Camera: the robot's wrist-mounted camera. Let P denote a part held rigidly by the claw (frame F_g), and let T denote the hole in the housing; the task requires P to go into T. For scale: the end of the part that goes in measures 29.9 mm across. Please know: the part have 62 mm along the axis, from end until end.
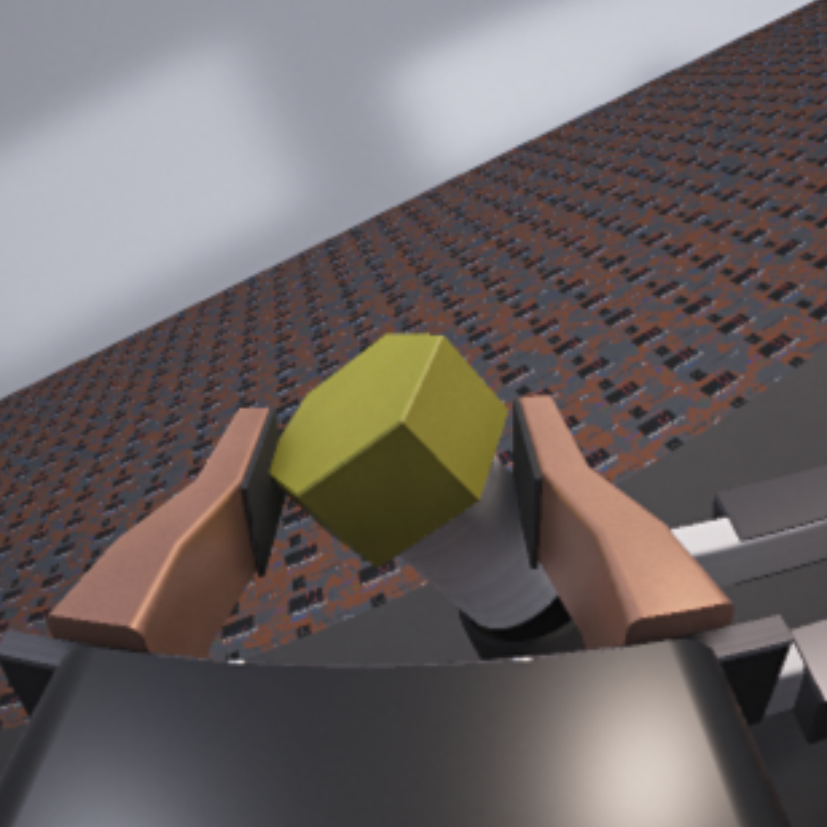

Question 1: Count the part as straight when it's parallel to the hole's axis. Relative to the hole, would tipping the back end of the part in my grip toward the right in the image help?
Yes
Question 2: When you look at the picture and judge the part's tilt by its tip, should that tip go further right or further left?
The tip should go further left.
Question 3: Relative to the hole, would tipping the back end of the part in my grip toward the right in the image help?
Yes
